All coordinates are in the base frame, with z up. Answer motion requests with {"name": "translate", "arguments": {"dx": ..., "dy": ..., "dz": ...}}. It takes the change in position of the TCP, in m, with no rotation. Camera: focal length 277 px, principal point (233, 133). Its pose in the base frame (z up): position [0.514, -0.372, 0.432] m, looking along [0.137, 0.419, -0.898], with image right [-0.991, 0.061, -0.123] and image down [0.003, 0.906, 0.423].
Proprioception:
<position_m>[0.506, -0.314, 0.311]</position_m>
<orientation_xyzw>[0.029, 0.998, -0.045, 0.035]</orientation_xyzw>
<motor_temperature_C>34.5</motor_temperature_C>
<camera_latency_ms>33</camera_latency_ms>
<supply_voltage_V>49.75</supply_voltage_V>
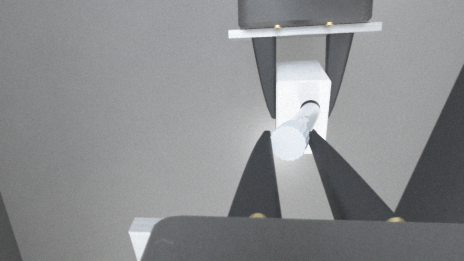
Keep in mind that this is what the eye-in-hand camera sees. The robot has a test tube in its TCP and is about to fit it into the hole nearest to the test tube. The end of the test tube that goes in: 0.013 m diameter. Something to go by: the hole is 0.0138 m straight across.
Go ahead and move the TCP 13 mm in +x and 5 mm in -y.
{"name": "translate", "arguments": {"dx": 0.013, "dy": -0.005, "dz": 0.000}}
